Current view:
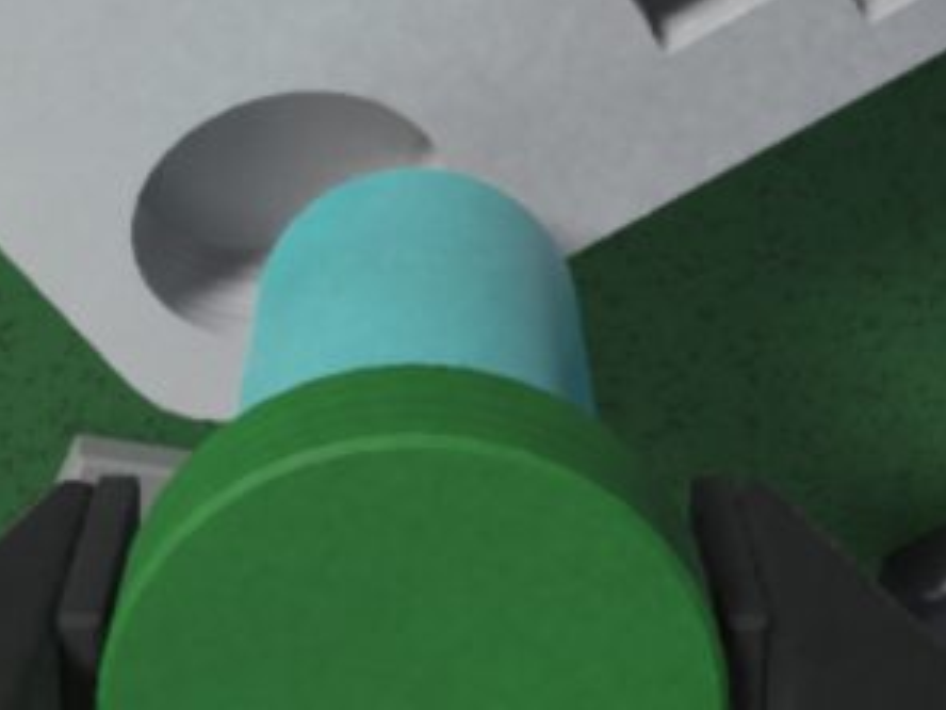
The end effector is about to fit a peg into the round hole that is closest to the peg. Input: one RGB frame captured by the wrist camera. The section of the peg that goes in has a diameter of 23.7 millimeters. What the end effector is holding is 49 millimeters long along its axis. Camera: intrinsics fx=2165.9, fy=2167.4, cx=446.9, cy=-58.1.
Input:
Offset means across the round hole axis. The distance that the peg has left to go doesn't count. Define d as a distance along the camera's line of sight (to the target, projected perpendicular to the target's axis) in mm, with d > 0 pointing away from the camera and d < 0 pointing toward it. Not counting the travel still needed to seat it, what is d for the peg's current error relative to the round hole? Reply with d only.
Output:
1.3

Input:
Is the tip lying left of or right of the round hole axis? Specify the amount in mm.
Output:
7.1 mm right

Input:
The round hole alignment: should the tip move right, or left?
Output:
Left

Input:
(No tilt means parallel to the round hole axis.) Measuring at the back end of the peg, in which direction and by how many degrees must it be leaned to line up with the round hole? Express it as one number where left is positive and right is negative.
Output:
-7°

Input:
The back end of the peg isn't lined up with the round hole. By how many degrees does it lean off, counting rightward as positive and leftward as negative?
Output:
-7°

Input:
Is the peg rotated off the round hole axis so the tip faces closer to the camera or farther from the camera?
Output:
Farther

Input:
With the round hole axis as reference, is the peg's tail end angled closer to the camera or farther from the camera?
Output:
Closer
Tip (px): (416, 319)
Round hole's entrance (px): (293, 221)
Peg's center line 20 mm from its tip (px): (415, 450)
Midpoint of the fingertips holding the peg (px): (415, 530)
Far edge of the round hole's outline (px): (324, 334)
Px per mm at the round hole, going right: 12.9
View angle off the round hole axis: 41°
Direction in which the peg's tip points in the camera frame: [-0.01, -0.26, 0.97]
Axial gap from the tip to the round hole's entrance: 12.5 mm
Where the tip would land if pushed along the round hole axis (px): (385, 210)
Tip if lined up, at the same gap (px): (319, 331)
